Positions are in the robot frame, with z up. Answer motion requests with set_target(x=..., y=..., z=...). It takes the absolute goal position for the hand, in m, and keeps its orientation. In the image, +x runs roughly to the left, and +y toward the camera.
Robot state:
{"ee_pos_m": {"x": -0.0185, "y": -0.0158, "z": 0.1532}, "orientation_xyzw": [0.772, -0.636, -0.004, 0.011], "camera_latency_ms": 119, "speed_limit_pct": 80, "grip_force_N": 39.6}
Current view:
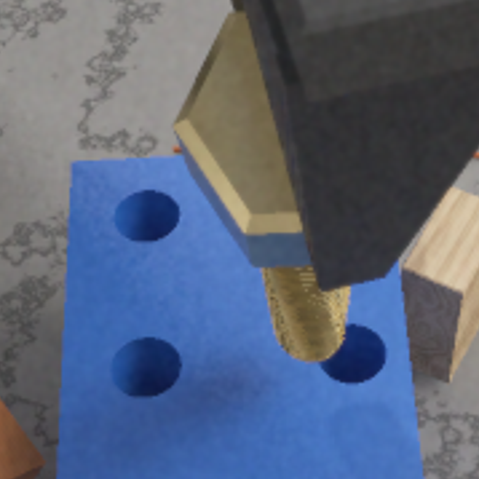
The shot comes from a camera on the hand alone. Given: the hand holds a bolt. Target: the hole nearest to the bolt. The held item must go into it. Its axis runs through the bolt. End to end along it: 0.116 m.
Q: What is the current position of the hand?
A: {"x": -0.0185, "y": -0.0158, "z": 0.1532}
